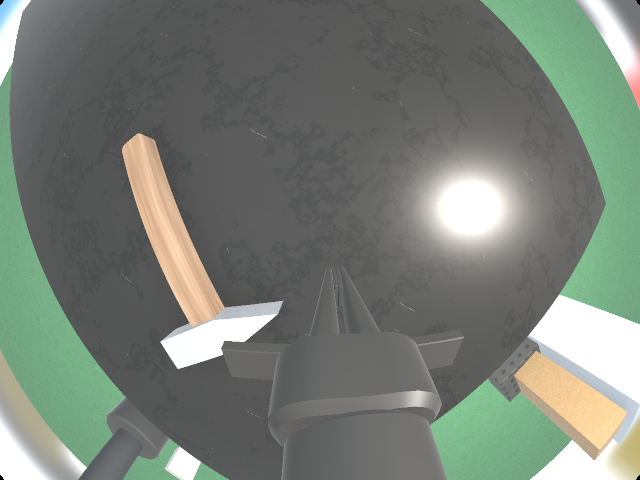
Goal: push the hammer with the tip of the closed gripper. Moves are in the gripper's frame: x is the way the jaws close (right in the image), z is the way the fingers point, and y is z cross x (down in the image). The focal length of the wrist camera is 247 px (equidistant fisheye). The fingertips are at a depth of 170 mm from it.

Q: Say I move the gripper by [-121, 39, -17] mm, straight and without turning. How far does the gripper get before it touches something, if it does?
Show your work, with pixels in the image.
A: Path of the gripper's tip: [334, 275] to [182, 328]
Height above the table: 13 mm to 19 mm
After 34 mm, a finger hits the hammer at [278, 314].
Answer: About 34 mm

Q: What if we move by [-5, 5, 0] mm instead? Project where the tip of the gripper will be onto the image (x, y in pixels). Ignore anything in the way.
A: [327, 282]
